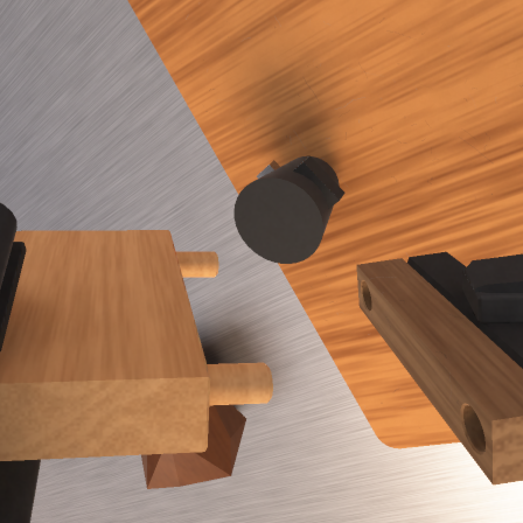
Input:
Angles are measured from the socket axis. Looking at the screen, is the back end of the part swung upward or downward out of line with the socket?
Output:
upward
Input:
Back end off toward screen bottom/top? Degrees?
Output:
Toward screen top, 6°
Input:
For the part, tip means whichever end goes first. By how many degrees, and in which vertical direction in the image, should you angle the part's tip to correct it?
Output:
6° up
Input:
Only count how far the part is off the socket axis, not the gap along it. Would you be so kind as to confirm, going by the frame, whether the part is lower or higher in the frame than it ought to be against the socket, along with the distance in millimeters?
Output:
Higher, 11.5 mm
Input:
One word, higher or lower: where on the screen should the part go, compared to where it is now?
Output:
lower
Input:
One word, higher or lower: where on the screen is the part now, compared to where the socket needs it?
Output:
higher
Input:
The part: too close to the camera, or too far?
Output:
Too close
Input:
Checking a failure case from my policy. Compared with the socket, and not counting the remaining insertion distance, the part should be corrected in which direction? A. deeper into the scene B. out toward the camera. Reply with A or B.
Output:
A
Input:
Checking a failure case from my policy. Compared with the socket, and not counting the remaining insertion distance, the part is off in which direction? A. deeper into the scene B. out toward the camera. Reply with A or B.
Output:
B
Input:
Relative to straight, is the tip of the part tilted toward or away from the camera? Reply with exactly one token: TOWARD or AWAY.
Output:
AWAY
